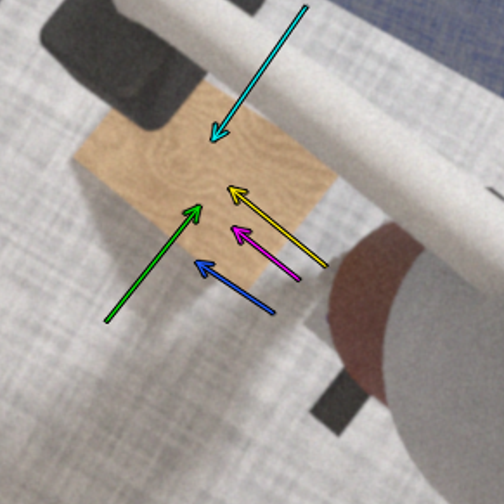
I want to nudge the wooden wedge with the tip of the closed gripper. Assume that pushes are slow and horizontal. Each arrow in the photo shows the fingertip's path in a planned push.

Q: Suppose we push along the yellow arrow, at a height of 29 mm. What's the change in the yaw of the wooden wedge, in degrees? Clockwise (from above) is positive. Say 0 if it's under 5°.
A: 0
